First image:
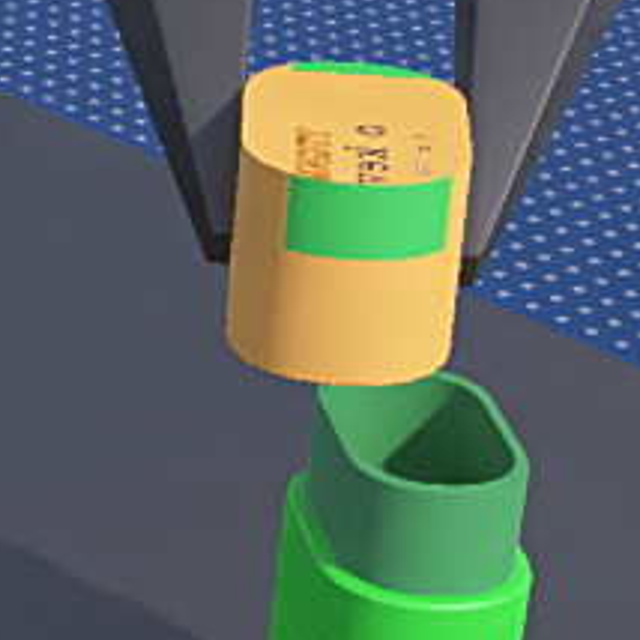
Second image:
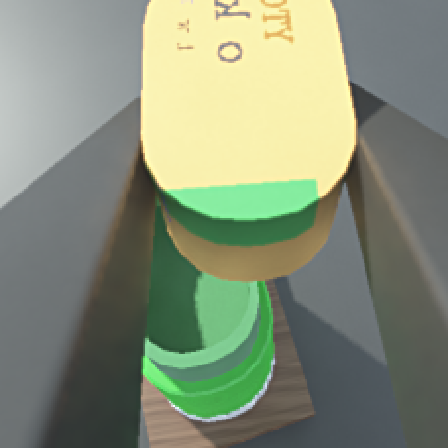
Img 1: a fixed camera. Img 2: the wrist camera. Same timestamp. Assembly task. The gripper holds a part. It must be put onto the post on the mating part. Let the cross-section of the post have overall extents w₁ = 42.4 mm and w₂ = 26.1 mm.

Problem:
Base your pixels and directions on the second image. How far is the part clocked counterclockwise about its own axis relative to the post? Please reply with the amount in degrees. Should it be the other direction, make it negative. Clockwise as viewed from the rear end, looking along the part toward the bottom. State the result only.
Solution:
-13

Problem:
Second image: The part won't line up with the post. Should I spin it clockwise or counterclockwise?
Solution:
Spin it 13° counterclockwise.

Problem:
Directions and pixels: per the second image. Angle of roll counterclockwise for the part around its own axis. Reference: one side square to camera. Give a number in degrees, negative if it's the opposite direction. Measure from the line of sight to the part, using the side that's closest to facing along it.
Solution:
3

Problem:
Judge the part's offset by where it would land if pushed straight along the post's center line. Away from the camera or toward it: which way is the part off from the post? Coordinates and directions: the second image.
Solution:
away

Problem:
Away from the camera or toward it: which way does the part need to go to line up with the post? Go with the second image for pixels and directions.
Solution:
toward
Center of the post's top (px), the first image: (421, 426)
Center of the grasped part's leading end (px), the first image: (336, 315)
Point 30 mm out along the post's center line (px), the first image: (448, 235)
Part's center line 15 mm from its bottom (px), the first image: (346, 216)
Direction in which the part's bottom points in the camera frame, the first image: [-0.03, 0.89, 0.46]
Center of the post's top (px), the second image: (181, 254)
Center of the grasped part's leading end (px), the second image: (246, 154)
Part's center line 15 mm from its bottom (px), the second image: (245, 115)
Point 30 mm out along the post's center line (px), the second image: (160, 196)
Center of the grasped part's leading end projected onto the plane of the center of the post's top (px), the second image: (250, 197)
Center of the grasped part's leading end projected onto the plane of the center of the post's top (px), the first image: (319, 449)

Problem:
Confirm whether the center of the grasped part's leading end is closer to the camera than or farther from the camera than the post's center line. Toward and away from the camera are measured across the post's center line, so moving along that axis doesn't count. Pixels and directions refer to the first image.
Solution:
Closer
